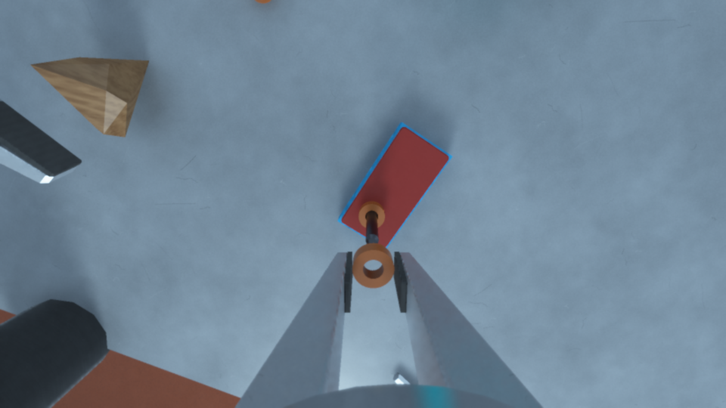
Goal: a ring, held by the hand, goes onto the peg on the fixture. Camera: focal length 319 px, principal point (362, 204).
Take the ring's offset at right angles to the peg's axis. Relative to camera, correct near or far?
Far
